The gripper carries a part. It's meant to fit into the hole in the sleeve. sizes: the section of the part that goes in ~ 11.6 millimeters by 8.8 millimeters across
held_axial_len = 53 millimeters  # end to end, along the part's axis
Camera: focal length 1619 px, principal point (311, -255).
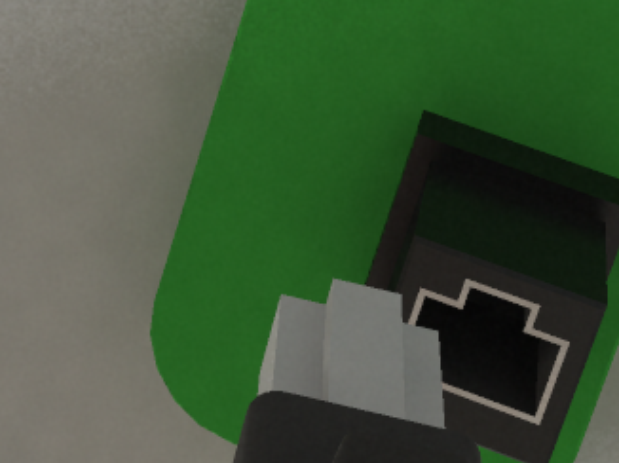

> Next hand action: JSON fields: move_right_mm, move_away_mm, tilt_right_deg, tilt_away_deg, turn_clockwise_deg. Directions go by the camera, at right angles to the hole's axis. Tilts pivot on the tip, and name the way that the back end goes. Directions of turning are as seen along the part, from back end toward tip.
{"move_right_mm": 10.0, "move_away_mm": 9.4, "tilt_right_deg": -8, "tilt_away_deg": -4, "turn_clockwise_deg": 3}
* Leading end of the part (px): (348, 349)
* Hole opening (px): (480, 356)
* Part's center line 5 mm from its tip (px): (347, 393)
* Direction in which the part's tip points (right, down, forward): [0.04, -0.25, 0.97]
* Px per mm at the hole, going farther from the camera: 10.9
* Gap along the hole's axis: 19.8 mm
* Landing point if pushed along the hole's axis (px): (381, 227)
